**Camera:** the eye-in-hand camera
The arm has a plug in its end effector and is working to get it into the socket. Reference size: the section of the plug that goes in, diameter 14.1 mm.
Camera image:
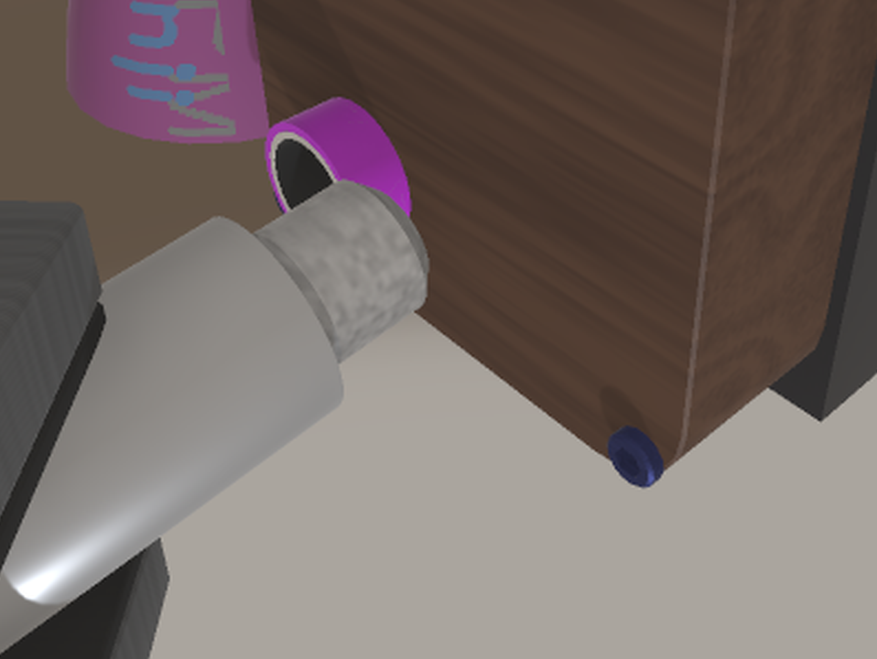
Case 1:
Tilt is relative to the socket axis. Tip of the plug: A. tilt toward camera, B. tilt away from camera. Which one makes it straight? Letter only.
B
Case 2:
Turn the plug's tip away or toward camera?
away
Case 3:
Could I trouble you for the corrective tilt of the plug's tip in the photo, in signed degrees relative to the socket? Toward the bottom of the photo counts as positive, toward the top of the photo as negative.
+4°
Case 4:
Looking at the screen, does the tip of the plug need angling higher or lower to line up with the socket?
Lower
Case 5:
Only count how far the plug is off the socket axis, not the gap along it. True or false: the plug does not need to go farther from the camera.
False
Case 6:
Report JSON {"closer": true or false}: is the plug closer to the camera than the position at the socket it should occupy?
{"closer": true}
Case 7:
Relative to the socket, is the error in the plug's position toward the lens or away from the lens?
Toward the lens
